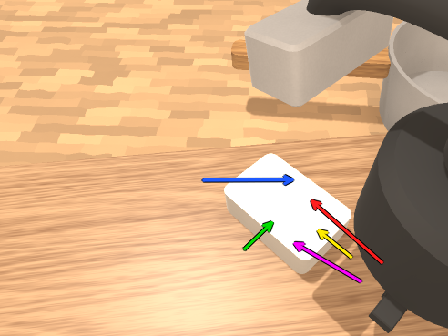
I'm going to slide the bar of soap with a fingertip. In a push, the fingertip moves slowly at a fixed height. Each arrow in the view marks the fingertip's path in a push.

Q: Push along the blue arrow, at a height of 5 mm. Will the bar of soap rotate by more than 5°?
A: Yes
